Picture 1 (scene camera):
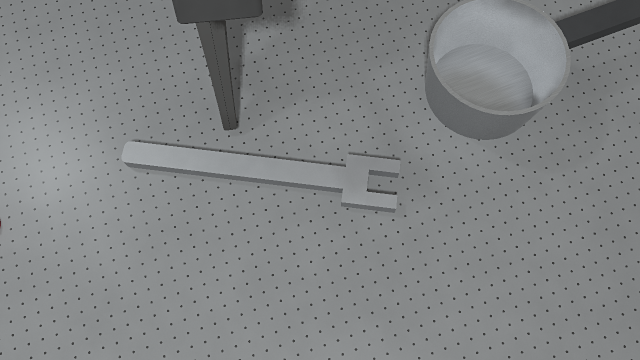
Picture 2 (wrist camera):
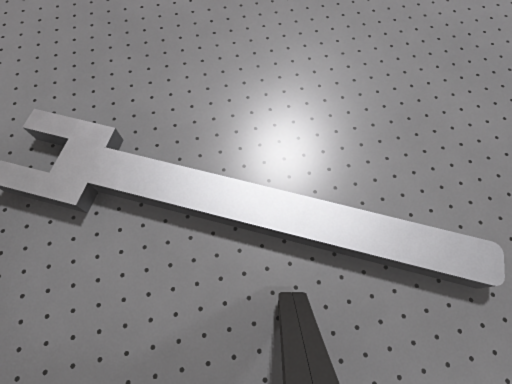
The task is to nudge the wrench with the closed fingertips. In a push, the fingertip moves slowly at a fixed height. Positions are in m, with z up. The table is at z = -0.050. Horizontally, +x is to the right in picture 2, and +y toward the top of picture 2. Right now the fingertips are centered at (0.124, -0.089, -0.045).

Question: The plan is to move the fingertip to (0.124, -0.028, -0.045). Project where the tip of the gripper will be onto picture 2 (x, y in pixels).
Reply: (287, 172)

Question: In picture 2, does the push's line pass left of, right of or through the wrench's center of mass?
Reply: Right of it

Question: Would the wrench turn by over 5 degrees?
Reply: Yes.
